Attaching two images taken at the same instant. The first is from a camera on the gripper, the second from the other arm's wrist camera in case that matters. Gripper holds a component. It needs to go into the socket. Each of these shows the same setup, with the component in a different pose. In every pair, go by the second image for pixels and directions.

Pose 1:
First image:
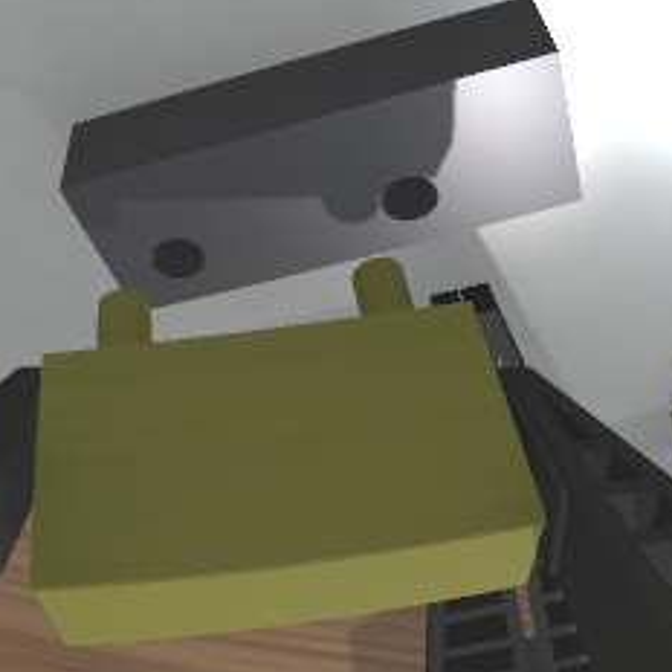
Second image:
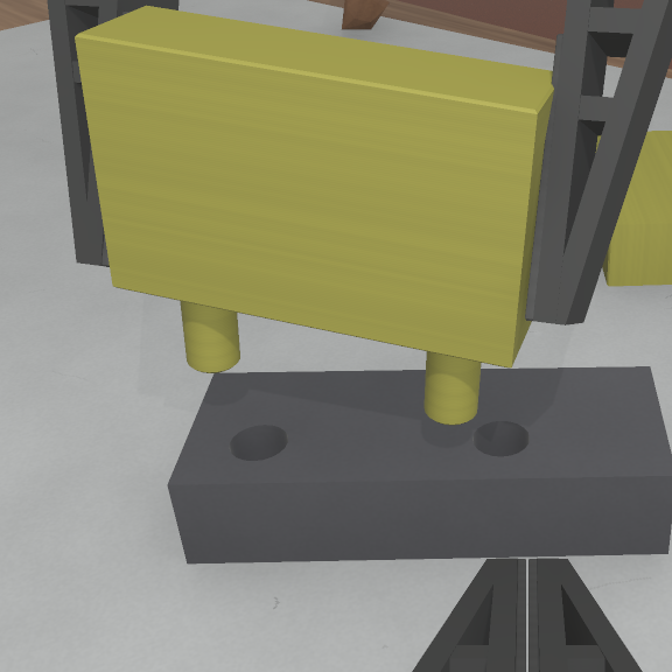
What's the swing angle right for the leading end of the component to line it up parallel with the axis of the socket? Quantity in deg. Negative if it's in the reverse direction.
5
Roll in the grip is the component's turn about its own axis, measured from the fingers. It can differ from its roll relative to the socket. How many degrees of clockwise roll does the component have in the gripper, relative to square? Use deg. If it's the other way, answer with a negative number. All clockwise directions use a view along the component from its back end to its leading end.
-4
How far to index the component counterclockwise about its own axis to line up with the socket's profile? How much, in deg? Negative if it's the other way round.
15
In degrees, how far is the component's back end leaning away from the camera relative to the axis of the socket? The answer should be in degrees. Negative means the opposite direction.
-1
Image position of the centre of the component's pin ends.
(330, 385)

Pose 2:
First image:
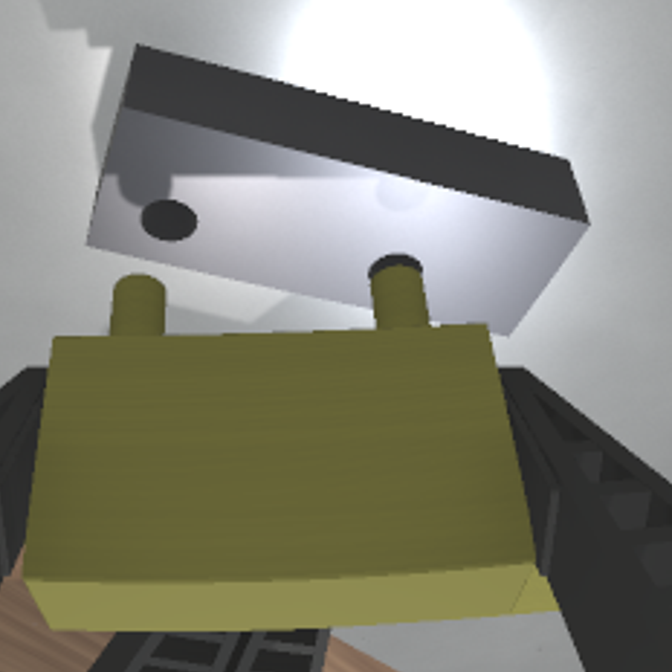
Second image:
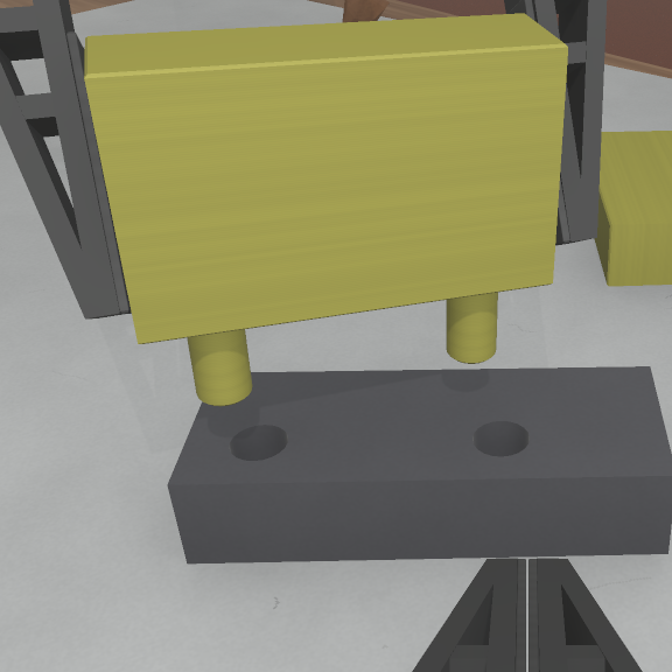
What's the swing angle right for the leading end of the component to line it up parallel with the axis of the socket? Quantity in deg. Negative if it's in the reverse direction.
2
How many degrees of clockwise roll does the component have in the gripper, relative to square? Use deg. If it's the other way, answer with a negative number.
-1
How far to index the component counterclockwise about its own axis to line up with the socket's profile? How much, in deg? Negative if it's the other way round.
-18
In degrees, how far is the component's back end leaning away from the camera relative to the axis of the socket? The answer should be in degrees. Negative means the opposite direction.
-1
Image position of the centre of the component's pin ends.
(353, 371)

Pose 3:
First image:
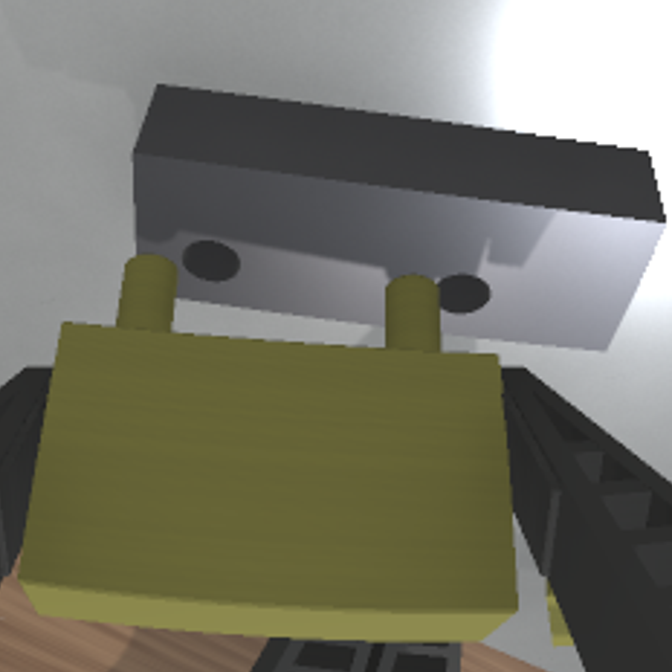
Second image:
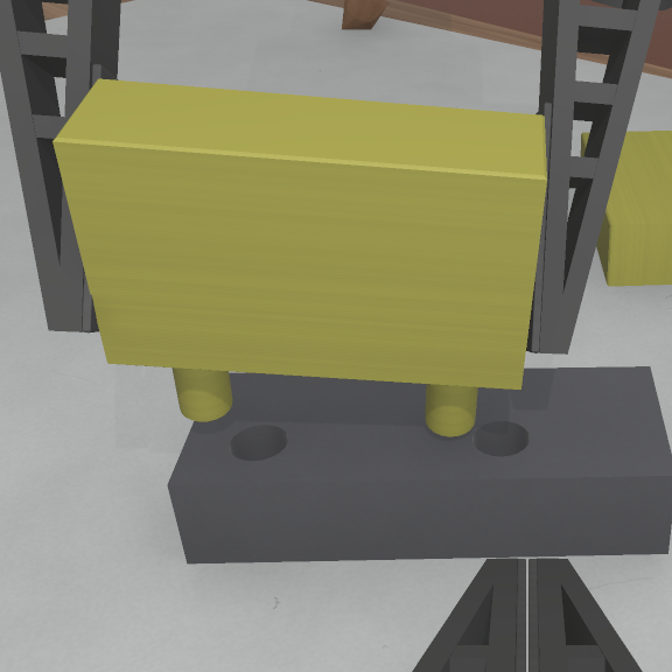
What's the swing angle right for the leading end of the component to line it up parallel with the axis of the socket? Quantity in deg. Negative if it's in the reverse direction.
3
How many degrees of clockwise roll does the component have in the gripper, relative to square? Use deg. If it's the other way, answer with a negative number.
5
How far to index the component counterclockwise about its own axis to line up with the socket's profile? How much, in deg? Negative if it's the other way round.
1
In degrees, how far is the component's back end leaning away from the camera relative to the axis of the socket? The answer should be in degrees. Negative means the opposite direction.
-9
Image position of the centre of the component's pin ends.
(329, 413)
